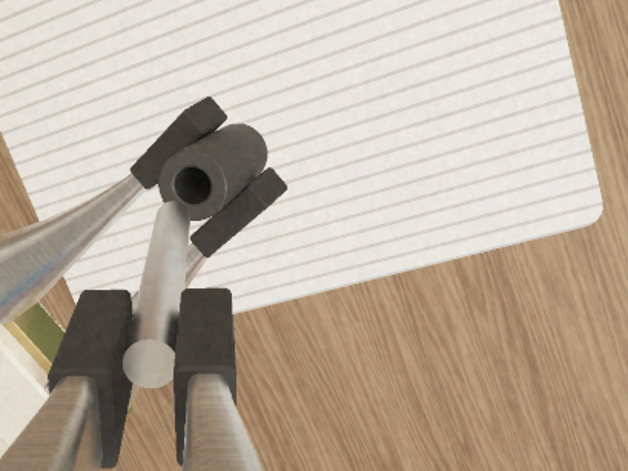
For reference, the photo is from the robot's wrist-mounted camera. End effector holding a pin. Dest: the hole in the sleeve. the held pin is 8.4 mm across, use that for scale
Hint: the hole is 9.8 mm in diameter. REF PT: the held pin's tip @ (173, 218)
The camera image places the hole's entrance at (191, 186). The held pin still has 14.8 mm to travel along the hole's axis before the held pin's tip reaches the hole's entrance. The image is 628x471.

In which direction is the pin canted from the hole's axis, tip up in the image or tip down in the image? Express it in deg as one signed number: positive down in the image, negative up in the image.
-2

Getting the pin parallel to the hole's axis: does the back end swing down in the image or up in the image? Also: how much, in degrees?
2° up
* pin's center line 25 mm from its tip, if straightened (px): (134, 248)
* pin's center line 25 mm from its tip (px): (167, 252)
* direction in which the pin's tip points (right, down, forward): [-0.03, -0.37, 0.93]

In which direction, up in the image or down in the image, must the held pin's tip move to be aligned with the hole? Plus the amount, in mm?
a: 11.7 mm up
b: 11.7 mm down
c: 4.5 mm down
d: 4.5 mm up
d

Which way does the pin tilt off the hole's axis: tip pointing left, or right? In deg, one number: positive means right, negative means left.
-17

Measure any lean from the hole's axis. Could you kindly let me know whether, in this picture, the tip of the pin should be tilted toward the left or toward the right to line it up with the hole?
The tip should be tilted toward the right.
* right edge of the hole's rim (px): (210, 187)
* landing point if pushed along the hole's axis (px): (192, 203)
